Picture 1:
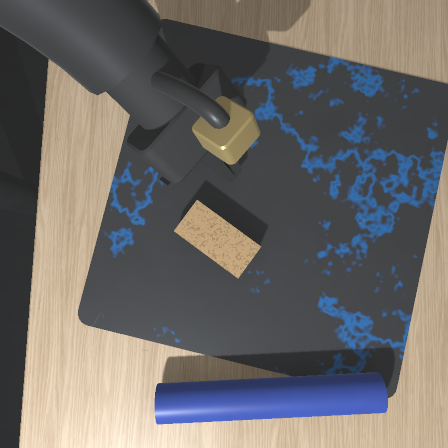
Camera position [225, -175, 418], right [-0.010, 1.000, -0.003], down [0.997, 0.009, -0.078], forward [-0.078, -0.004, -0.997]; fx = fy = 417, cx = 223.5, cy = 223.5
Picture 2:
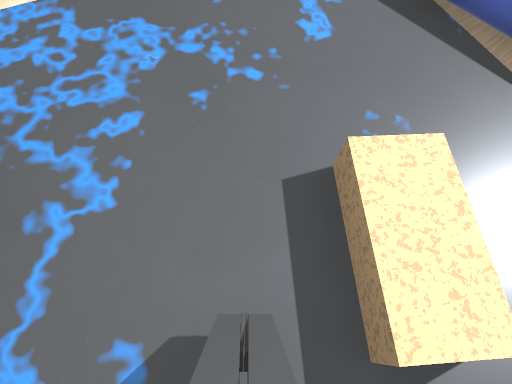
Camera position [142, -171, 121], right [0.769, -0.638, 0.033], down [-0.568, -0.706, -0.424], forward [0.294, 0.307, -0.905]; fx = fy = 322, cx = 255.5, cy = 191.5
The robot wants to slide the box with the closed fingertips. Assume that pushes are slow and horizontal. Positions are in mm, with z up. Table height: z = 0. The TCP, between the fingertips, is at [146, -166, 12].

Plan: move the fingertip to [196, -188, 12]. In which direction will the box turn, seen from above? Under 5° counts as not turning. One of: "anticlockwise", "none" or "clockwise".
anticlockwise
